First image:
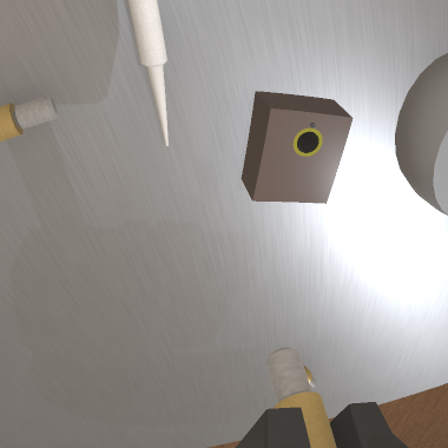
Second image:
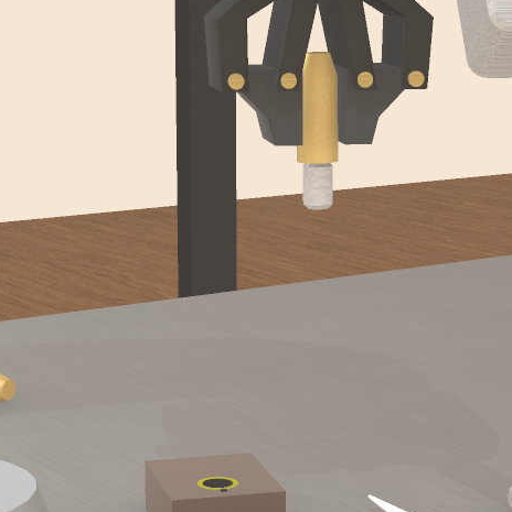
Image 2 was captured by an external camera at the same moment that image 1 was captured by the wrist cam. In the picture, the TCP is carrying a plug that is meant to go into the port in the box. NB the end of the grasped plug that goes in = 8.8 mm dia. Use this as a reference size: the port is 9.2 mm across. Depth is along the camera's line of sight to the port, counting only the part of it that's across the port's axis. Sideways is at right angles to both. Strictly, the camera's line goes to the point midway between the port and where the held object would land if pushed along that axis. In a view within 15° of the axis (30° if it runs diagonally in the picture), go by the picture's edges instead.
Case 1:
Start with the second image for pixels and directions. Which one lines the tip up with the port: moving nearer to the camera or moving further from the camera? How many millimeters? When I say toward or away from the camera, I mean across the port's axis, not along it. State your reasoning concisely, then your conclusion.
The second image: tip at (318, 208), port at (217, 483)
The first image: tip at (281, 354), port at (308, 142)
Let g be the gap along the axis, d the offset away from the second image's camera, and s the offset to the right in the second image
s ≈ 29.6 mm
In the second image it looks 81.6 mm out along the axis: 0.95 g + 0.31 d - 0.01 s = 81.6
In the first image it looks -35.1 mm across the axis (right is positive): -0.9 d - 0.44 s = -35.1
Solving: g = 78.2 mm, d = 24.5 mm
Answer: Nearer, 24.5 mm

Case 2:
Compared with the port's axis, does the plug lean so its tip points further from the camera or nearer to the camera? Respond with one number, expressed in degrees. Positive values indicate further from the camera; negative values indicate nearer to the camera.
0

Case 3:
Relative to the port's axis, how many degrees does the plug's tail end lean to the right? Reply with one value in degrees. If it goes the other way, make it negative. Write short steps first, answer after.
Tip at (318, 208)
30 mm back along its center line: (316, 106)
If it were straight, that would be at (318, 106)
The difference has a component of 2.1 px to the left
At about 3.41 px/mm, that's 2.1 / 3.41 = 0.6 mm
Its tail end leans asin(0.6 / 30) = 1° that way, so its tip points to the right
Answer: -1

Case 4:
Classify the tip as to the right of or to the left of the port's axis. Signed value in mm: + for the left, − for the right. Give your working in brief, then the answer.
Tip at (318, 208), port at (217, 483)
Gap along the axis ≈ 78.1 mm
Pushed straight in, it lands at (316, 459)
Its miss has a component of 98.2 px to the right
Scale that way ≈ 3.32 px/mm
Offset = 98.2 / 3.32 = 29.6 mm
Answer: -29.6
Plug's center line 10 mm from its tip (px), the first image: (292, 389)
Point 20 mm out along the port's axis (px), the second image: (217, 418)
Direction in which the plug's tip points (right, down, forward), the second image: [0.02, 0.97, 0.24]
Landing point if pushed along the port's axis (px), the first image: (213, 175)
